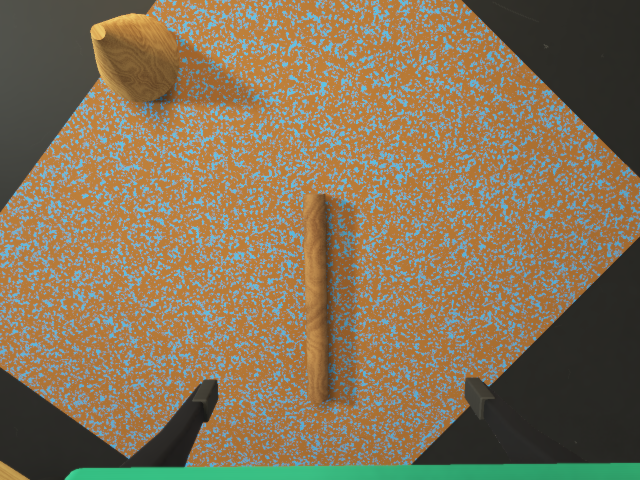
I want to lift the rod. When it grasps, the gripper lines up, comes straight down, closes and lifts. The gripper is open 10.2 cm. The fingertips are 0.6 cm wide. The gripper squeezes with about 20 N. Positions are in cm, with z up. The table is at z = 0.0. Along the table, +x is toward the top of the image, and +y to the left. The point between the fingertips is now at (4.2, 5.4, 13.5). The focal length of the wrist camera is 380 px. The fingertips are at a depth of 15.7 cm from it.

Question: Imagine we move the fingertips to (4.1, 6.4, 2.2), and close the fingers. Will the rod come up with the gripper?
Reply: No

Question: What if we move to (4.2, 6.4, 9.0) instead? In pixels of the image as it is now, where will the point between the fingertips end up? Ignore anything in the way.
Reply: (318, 342)

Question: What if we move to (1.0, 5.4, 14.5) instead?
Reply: (342, 475)

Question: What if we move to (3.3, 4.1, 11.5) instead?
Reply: (367, 383)
